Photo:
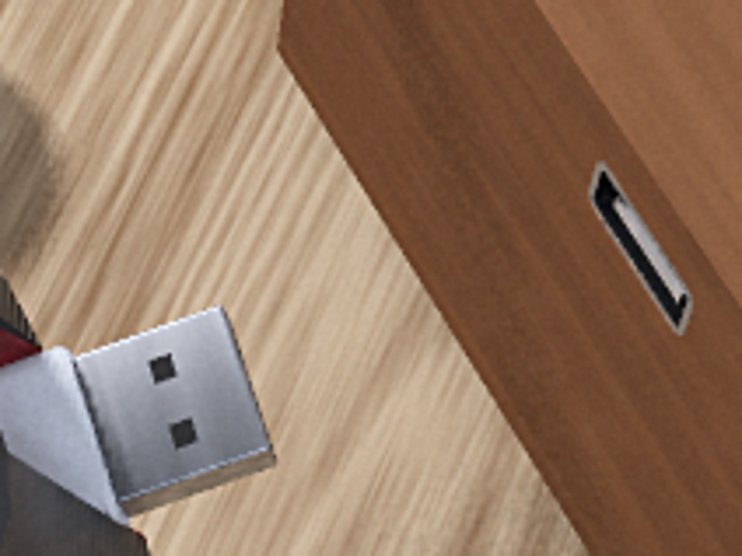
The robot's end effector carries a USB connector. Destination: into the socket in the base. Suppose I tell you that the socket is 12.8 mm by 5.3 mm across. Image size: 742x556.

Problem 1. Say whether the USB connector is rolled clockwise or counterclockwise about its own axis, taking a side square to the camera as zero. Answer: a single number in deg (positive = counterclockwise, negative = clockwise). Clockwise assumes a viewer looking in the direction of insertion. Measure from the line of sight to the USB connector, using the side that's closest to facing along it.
+19
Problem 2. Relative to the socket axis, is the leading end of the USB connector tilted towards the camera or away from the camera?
Towards
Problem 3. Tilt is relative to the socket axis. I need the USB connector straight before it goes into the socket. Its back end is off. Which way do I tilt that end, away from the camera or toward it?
Toward the camera.
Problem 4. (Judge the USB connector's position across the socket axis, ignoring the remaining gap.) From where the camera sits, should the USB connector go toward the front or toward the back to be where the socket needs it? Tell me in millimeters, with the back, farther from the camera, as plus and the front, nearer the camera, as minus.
+3.3 mm
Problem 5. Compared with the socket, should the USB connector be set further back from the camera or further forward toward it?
Further back
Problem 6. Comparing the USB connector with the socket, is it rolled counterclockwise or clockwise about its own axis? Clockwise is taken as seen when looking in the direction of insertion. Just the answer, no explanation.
Clockwise
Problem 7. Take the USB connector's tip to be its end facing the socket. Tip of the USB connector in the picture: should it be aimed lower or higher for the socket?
higher
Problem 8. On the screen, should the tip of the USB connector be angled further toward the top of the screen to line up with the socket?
Yes
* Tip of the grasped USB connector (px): (250, 384)
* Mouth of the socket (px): (640, 248)
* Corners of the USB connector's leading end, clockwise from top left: (221, 302), (231, 321), (279, 466), (270, 449)
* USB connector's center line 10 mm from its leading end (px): (124, 429)
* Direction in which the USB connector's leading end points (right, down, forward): [0.94, -0.34, -0.05]
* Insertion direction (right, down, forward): [0.89, -0.35, 0.28]
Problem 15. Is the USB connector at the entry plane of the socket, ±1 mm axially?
No
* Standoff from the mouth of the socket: 34.3 mm
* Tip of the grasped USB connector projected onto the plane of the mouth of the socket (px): (641, 211)
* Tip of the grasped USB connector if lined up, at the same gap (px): (253, 420)
